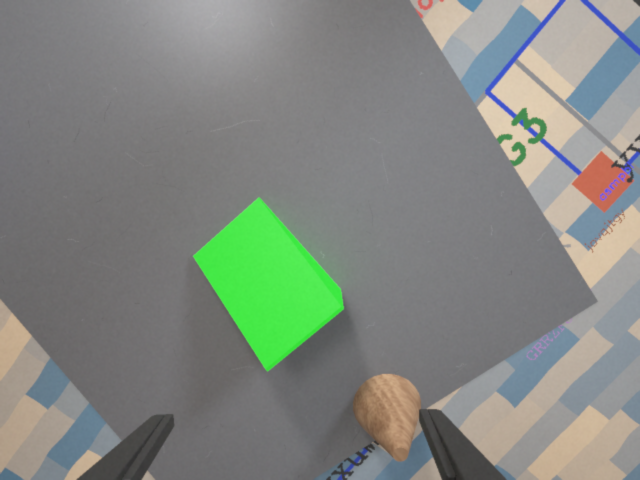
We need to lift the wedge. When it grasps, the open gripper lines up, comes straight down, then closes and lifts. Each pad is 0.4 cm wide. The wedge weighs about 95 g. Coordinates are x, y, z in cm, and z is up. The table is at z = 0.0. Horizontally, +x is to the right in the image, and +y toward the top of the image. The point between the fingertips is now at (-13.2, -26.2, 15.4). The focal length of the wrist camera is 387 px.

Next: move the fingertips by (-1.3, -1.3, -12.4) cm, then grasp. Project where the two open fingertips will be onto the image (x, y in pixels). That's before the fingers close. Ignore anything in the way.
(233, 314) and (346, 311)

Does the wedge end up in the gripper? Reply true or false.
false

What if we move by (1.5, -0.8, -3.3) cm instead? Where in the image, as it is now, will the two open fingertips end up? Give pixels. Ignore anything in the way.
(250, 386) and (437, 382)

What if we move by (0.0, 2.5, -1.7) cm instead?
(190, 312) and (408, 307)
